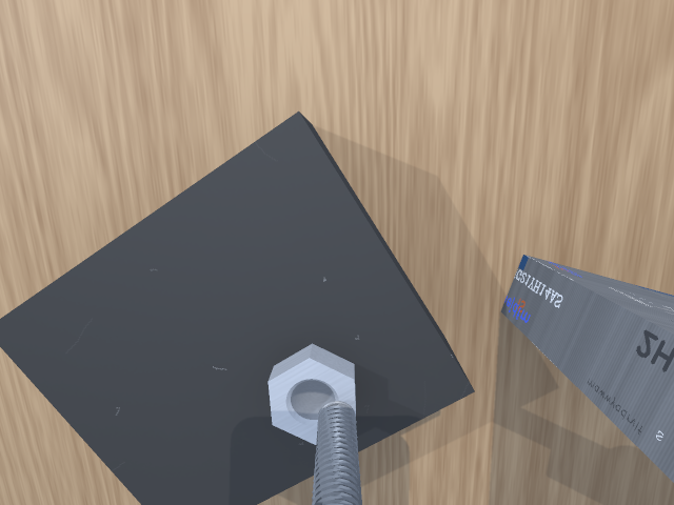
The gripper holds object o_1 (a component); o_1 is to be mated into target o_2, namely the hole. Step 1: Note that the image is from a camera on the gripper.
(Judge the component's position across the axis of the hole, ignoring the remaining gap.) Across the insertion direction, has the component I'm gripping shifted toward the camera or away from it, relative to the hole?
It has shifted away from the camera.
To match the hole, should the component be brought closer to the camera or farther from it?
Closer
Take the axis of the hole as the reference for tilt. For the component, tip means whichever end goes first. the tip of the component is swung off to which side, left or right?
left
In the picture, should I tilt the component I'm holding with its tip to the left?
No
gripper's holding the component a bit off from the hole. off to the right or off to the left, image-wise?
to the right
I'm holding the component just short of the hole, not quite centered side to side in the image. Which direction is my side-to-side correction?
Leftward.
